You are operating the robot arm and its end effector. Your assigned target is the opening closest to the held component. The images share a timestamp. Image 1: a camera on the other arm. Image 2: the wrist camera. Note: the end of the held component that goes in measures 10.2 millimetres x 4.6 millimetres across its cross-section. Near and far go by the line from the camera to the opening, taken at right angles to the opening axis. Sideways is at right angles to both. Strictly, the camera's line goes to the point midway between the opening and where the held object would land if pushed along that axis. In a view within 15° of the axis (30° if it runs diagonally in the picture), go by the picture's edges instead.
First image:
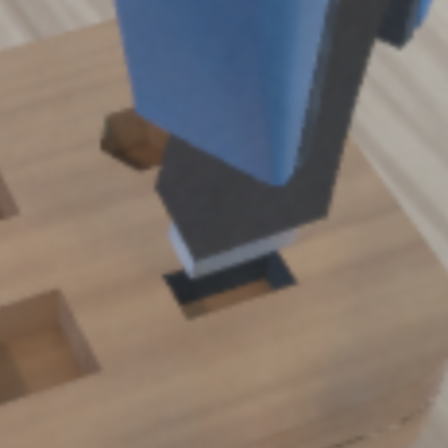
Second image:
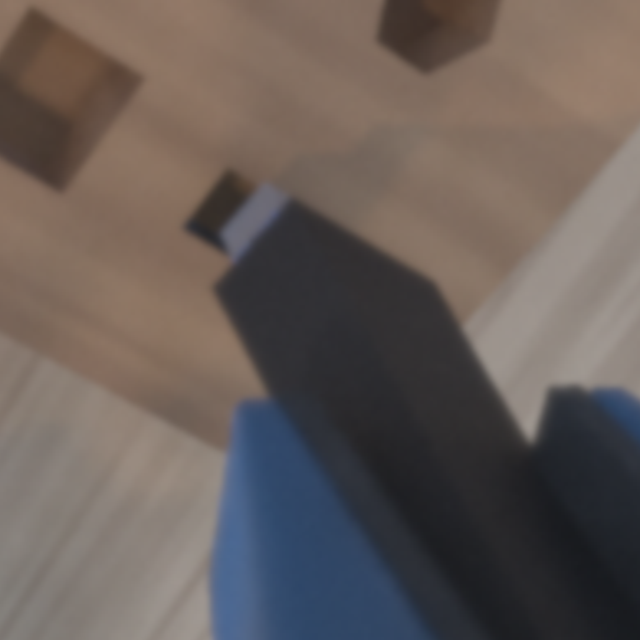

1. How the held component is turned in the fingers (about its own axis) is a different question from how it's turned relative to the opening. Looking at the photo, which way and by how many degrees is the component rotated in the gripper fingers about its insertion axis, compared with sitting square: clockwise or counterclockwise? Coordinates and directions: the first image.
clockwise, 30°

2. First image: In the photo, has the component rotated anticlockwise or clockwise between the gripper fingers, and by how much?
It has rotated 30° clockwise between the fingers.

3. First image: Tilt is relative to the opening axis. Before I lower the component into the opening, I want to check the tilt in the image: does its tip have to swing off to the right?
Yes

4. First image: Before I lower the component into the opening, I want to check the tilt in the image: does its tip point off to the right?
No

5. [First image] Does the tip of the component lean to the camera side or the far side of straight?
It leans to the far side, by 6°.

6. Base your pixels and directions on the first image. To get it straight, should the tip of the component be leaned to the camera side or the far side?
Lean it 6° to the camera side.

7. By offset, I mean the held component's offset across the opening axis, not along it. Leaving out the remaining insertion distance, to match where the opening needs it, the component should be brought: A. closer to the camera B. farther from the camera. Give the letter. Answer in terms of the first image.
A
